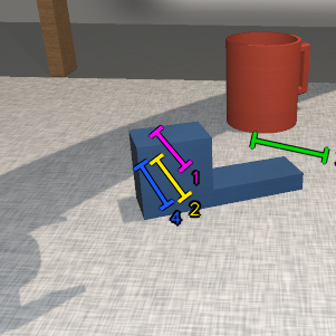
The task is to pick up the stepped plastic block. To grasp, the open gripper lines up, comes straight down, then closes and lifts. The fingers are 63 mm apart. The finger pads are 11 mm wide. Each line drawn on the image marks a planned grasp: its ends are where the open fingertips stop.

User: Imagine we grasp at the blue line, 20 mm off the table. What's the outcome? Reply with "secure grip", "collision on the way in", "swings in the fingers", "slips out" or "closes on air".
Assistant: secure grip
